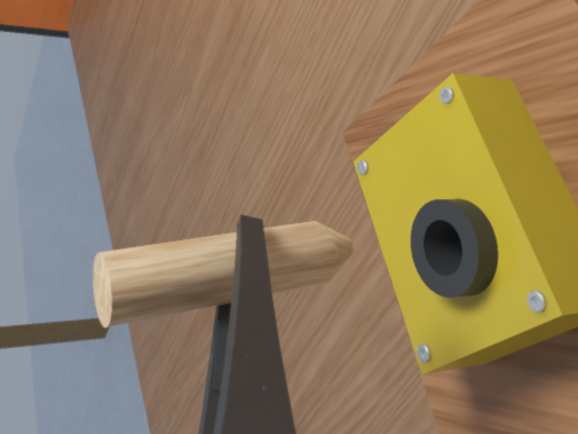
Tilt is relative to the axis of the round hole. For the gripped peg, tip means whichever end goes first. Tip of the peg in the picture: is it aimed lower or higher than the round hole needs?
higher

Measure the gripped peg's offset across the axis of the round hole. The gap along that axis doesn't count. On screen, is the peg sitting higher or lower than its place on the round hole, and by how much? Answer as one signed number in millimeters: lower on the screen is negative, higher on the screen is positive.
+1 mm

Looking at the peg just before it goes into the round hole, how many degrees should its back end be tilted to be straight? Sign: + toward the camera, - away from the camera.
+2.3°

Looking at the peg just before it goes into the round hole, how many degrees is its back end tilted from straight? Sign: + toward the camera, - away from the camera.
-2.3°

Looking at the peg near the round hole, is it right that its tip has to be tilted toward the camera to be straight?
No

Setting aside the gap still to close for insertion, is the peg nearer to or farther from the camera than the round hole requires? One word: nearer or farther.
nearer

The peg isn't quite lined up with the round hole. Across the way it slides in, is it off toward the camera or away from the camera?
toward
